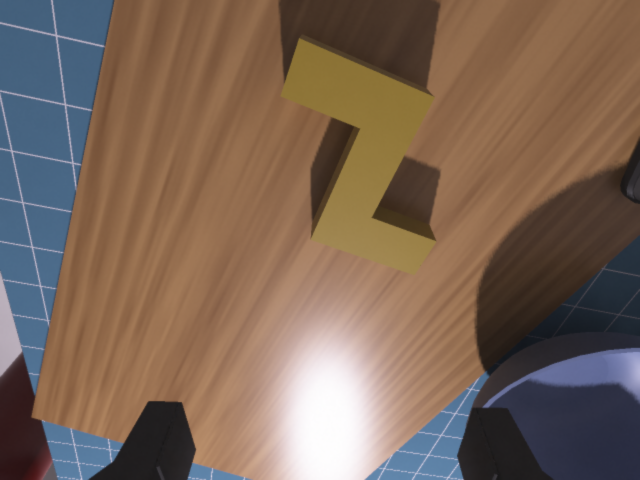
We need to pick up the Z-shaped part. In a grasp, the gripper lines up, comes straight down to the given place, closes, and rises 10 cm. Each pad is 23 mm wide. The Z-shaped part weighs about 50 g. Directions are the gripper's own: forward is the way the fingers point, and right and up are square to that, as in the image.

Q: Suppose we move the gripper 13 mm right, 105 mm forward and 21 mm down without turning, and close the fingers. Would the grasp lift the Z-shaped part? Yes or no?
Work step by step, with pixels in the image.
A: Open fingertips: [277, 270] and [424, 271]
Their height above the table: 8 mm
Way in: clear.
The fingers overlap it by 8 mm from their tips.
They meet a corner or a slope.
That's too steep for friction to hold.
Answer: No

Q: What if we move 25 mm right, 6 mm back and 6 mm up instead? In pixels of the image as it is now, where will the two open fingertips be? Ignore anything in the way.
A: [271, 435] and [568, 441]

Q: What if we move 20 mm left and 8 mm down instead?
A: [130, 440] and [392, 446]

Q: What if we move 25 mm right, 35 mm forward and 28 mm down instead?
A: [291, 388] and [490, 392]

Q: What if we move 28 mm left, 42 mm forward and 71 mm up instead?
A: [93, 141] and [370, 143]

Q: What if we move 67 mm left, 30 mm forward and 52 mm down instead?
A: [76, 431] and [260, 435]

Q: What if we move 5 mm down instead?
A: [192, 437] and [460, 443]

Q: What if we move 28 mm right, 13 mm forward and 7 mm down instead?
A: [290, 405] and [535, 409]
